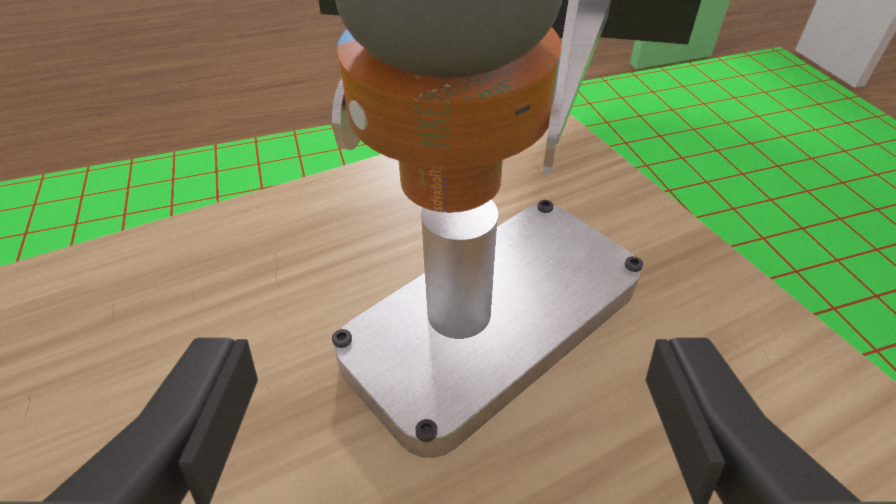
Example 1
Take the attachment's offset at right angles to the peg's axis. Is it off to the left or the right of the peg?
left
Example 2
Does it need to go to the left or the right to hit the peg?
right
